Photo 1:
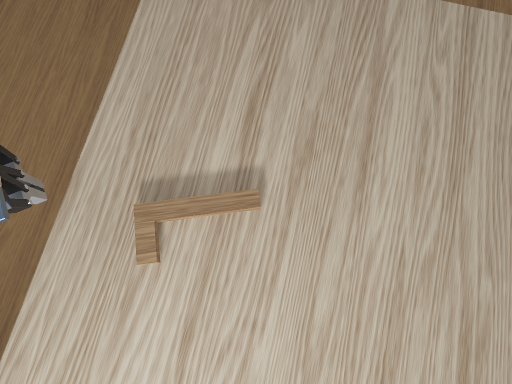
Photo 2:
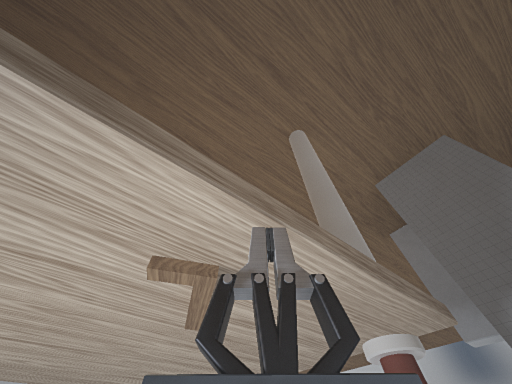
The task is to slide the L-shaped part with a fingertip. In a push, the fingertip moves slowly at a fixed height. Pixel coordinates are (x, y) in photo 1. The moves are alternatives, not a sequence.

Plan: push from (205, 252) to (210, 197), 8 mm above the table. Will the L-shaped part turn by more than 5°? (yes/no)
yes

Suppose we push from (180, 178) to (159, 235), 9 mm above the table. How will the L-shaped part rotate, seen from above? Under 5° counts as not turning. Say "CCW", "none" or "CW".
CCW

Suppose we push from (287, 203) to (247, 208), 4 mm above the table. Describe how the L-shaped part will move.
It slides along with almost no turn.

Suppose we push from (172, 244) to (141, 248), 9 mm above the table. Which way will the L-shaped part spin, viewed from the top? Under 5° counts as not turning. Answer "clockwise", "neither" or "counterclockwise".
clockwise

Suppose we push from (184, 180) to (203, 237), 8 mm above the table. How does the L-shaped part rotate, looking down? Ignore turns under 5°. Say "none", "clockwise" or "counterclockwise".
clockwise

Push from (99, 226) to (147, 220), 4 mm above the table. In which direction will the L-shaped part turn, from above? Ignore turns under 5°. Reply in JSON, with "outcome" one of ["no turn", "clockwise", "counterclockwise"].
{"outcome": "no turn"}
